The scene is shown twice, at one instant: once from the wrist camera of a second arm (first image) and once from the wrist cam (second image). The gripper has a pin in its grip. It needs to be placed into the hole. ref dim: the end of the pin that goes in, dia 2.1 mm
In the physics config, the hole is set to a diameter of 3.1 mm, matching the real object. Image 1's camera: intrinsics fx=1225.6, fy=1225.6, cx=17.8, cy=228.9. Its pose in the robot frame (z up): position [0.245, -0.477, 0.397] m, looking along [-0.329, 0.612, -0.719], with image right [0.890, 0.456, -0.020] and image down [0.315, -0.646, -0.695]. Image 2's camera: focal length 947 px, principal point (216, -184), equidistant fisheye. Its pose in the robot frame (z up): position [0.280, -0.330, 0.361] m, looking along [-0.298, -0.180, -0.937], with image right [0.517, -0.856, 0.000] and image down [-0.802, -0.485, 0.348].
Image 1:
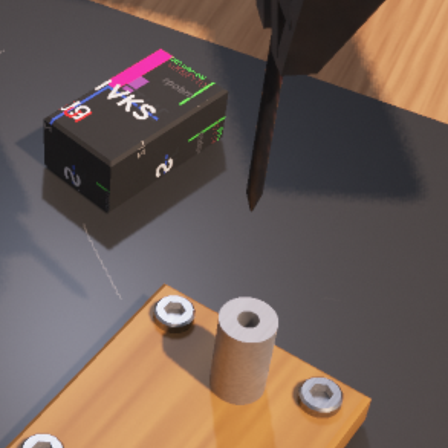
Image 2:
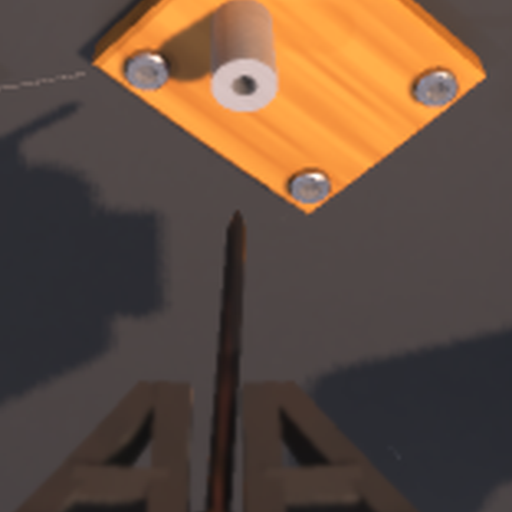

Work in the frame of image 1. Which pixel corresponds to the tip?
(251, 210)

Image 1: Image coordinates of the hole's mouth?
(248, 319)

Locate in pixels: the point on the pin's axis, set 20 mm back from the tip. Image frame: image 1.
(273, 80)

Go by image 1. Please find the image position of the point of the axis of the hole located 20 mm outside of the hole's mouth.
(267, 216)

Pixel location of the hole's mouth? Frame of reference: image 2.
(244, 86)

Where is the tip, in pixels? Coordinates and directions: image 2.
(238, 210)

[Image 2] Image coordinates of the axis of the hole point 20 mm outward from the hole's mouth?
(249, 198)

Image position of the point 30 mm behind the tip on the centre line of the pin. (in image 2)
(222, 448)

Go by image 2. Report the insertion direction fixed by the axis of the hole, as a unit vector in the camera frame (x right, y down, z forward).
[0.00, -0.35, 0.94]

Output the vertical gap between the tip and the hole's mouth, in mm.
20 mm

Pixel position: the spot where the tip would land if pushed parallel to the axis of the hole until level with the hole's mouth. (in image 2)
(234, 97)

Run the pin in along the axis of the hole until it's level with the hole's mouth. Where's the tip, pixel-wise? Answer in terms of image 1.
(234, 314)

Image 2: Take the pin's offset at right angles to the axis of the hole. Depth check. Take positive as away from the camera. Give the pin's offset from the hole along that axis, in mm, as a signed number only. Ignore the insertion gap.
+2

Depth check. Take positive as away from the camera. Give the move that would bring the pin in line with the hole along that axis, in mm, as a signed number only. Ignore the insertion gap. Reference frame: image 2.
-2

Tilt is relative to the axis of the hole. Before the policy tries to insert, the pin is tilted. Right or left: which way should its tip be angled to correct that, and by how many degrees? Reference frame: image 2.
Left, 3 degrees

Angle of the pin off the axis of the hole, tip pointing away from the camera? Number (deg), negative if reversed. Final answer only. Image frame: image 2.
1

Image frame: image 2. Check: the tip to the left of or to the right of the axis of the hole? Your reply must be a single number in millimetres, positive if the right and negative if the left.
-1
